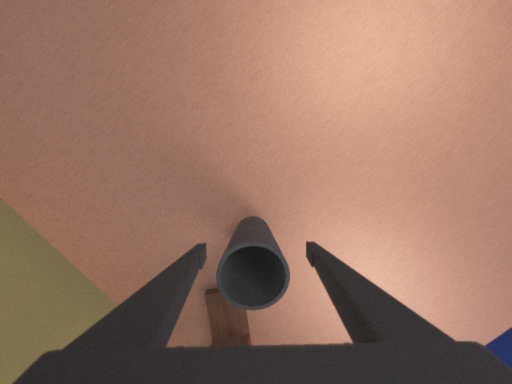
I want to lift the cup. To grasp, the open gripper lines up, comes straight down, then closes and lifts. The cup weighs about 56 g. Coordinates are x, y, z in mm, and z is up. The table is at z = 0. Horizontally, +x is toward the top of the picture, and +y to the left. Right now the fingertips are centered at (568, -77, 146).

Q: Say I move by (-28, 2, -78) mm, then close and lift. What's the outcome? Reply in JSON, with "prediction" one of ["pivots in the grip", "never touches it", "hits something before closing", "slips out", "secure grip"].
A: {"prediction": "secure grip"}

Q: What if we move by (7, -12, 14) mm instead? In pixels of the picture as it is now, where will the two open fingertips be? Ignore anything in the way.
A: (223, 248) and (333, 247)

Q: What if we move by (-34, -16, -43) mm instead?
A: (236, 267) and (312, 266)

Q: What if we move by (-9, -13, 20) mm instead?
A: (224, 279) and (336, 277)

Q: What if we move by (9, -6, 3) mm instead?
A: (215, 238) and (317, 236)
